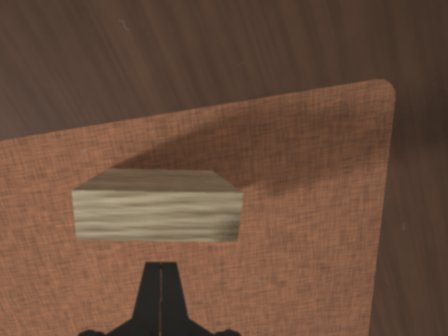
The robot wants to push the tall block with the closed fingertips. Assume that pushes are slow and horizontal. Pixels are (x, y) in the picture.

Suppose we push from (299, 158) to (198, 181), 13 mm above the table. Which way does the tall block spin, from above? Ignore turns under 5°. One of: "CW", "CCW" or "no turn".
no turn
